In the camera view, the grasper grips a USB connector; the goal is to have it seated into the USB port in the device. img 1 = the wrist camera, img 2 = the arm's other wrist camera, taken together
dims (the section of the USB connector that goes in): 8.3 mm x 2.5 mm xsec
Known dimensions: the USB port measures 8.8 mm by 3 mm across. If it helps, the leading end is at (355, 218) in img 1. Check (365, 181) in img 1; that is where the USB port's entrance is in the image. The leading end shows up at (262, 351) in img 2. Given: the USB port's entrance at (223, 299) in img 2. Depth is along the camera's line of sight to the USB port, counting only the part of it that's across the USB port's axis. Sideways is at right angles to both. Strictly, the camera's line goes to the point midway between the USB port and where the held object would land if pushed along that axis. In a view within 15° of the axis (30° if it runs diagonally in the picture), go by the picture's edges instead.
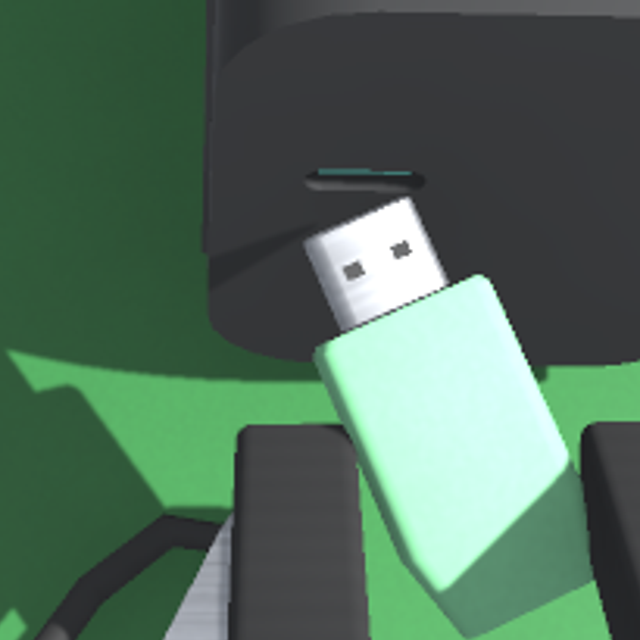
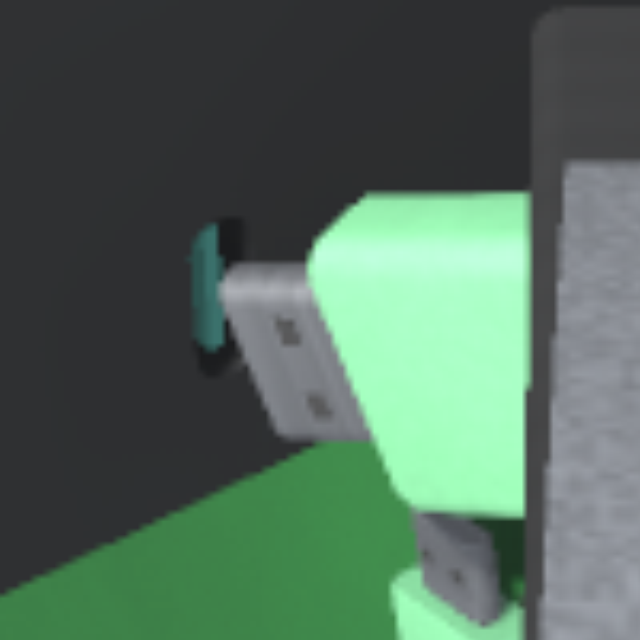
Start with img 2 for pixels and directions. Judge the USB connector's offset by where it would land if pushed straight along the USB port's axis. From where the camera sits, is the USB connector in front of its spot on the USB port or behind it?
behind

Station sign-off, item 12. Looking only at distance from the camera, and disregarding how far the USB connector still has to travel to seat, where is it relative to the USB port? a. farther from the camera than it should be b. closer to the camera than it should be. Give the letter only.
a

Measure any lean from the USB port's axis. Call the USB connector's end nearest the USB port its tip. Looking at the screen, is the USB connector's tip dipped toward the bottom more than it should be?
Yes

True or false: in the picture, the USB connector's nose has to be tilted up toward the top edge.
True

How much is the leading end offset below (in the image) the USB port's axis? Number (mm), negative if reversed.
0

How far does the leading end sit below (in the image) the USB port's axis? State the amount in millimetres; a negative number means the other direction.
0

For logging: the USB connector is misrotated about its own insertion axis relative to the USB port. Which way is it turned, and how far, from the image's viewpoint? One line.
counterclockwise 3 degrees

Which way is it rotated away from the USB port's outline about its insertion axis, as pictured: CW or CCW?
CCW
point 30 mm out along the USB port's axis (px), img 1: (383, 613)
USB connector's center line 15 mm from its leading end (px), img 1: (445, 420)
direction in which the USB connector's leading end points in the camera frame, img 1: [-0.40, -0.89, 0.22]
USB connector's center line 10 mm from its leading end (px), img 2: (444, 357)
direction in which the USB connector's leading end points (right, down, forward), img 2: [-0.80, -0.04, 0.60]
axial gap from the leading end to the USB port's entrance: 3 mm
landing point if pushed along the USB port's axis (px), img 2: (224, 313)
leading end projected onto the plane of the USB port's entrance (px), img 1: (354, 180)
